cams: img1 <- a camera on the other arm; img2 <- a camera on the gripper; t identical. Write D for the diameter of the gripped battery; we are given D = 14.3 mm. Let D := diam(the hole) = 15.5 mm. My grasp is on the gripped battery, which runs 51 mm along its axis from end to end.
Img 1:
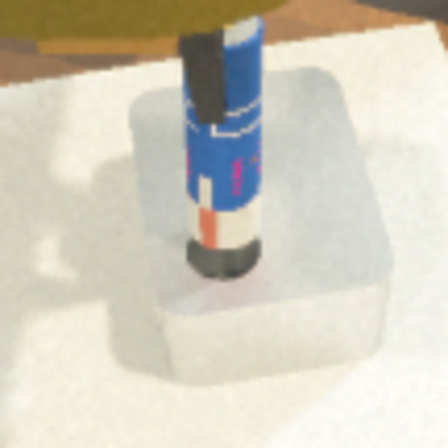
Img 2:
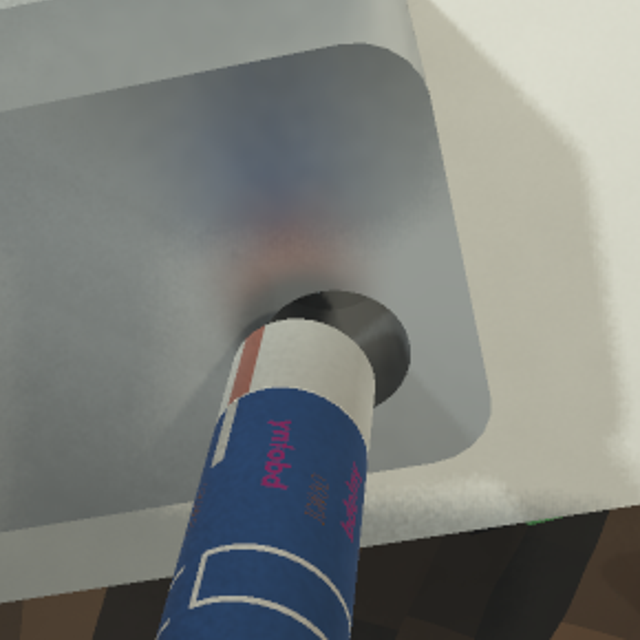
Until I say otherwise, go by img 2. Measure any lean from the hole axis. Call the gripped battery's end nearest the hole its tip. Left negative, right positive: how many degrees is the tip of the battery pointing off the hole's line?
7°

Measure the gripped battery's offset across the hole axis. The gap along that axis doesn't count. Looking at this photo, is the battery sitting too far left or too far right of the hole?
It's sitting too far left.

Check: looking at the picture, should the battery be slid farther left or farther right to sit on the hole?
Farther right

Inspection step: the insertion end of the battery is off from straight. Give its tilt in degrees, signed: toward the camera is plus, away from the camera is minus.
-2°
